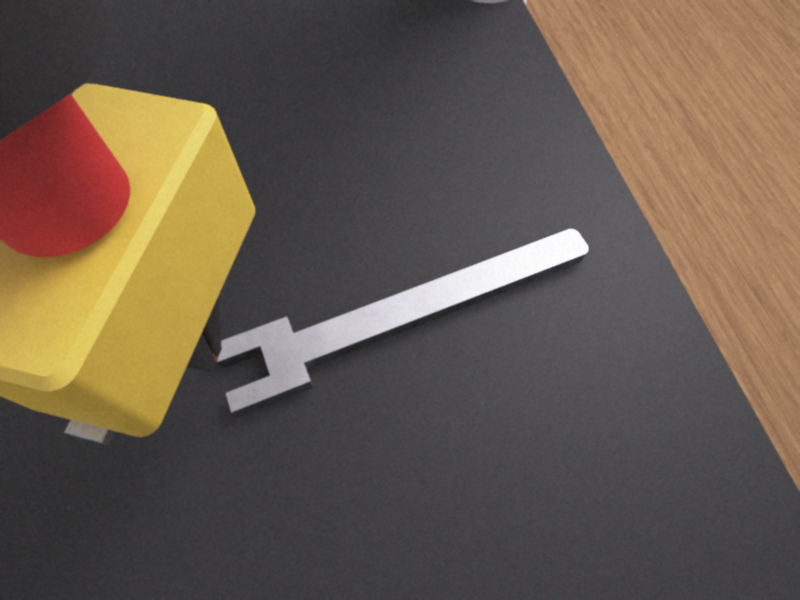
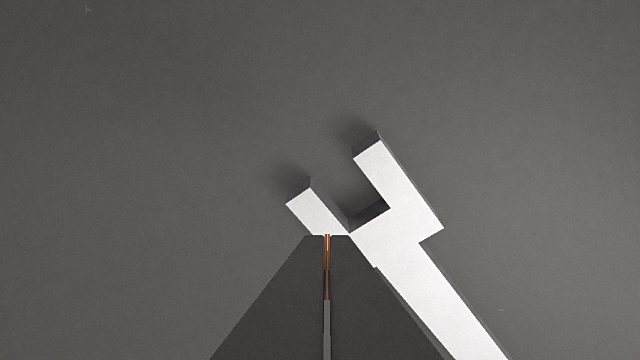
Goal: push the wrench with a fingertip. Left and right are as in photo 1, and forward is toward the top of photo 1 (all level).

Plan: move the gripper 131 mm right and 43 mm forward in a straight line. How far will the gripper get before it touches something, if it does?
All the way
